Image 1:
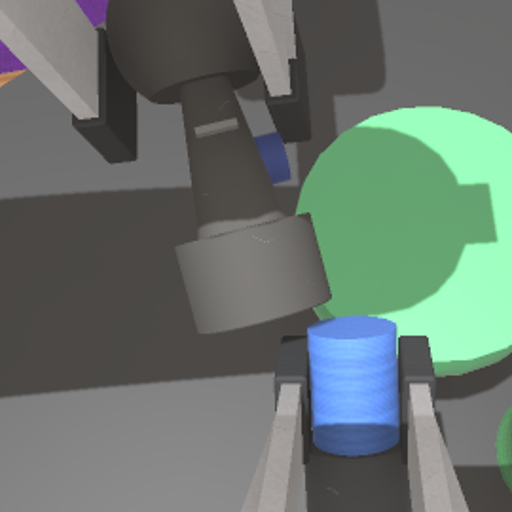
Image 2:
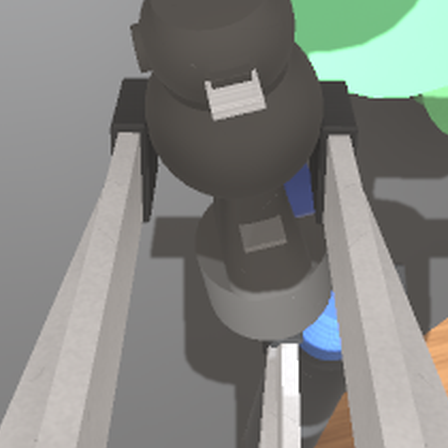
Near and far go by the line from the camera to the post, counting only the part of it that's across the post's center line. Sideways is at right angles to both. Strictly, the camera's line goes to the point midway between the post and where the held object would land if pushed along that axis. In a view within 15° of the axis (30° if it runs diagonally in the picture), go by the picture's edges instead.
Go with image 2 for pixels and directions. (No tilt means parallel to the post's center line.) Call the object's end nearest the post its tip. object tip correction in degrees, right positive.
-14.2

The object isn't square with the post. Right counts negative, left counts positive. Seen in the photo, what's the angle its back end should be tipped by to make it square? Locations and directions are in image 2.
-14.2°

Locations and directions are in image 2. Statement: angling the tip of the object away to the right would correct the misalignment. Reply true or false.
false

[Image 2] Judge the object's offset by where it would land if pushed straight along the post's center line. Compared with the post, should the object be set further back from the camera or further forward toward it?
Further back

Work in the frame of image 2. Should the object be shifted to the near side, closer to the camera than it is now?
No

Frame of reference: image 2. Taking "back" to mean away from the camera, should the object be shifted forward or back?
back

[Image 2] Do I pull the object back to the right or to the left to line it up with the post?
right

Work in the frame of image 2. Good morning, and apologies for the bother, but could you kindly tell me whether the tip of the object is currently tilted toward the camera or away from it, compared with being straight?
Toward

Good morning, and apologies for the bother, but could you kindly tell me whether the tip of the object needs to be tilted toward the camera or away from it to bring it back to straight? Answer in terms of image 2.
Away

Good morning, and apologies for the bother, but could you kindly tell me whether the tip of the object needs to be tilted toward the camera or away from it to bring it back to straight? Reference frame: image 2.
Away
